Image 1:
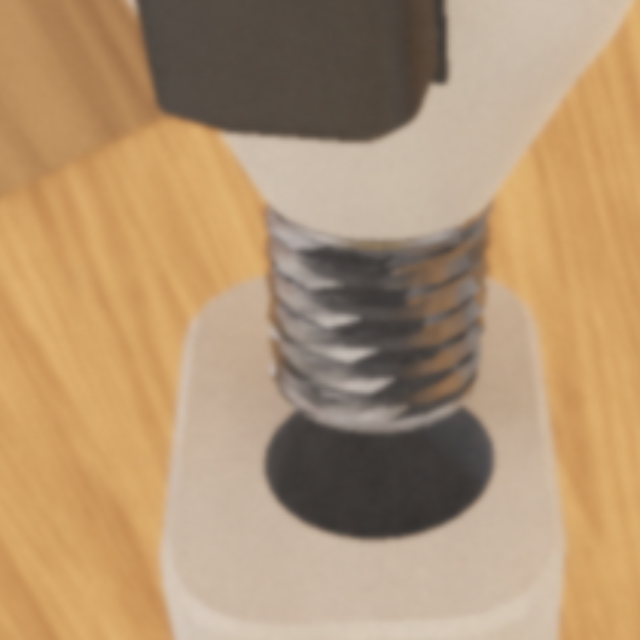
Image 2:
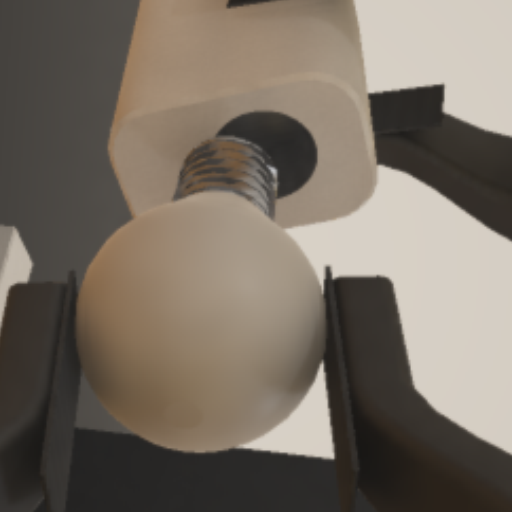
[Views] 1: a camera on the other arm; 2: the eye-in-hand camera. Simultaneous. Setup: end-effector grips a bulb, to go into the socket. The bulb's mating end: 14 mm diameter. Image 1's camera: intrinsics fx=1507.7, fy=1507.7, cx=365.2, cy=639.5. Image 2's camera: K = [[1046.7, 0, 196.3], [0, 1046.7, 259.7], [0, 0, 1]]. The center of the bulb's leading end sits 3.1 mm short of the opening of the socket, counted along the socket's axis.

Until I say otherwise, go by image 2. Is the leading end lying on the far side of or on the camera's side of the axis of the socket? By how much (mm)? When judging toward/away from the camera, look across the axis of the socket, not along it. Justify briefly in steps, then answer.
Image 2: leading end at [229, 176], socket at [263, 157]
Image 1: leading end at [376, 373], socket at [379, 458]
Let g be the gap along the axis, d the offset away from image 2's camera, and s the offset to the right in image 2
s ≈ -4.7 mm
In image 2 it looks 2.7 mm out along the axis: 0.56 g + 0.83 d + 0.02 s = 2.7
In image 1 it looks 0.0 mm across the axis (right is positive): -0.96 d - 0.29 s = 0.0
Solving: g = 2.9 mm, d = 1.4 mm
Answer: far side, 1.4 mm

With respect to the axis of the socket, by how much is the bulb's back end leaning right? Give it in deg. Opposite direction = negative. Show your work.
Leading end at [229, 176]
30 mm back along its center line: [202, 317]
If it were straight, that would be at [220, 323]
The difference has a component of 18.1 px left
At about 8.54 px/mm, that's 18.1 / 8.54 = 2.1 mm
Its back end leans asin(2.1 / 30) = 4° that way, so its leading end points right
Answer: -4

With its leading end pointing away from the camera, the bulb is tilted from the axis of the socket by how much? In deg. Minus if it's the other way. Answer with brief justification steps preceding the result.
If it were straight, the bulb would be seen about 35° from end-on
It's seen about 34° from end-on
Its back end leans 35 - 34 = 1° towards the camera, so its leading end points away from the camera
Answer: 1
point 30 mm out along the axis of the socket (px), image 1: [359, 11]
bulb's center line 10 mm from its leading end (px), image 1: [377, 237]
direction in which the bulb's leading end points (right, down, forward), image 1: [0.00, 0.70, 0.71]
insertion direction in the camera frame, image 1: [0.04, 0.65, 0.75]
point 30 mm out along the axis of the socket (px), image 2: [261, 298]
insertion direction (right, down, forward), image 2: [0.06, -0.64, 0.77]
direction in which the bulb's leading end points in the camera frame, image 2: [0.13, -0.61, 0.78]
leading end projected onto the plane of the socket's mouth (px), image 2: [230, 164]
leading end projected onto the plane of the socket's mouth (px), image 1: [377, 409]

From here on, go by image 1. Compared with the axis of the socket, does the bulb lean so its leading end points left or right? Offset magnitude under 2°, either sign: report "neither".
left

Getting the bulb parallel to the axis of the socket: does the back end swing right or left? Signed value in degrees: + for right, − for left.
-3
